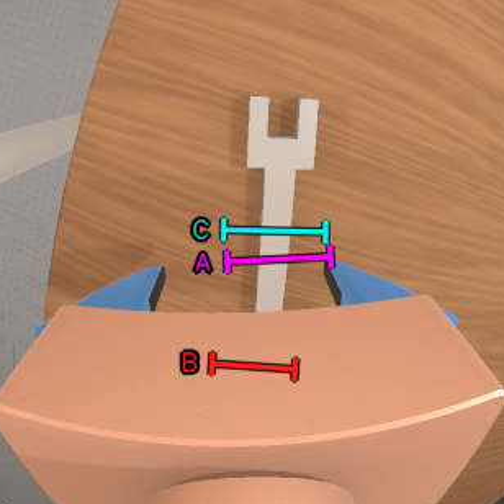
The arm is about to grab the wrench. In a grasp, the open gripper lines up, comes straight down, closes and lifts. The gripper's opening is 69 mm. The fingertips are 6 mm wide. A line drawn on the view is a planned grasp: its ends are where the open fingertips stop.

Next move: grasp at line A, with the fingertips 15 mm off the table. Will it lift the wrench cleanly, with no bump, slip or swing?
No
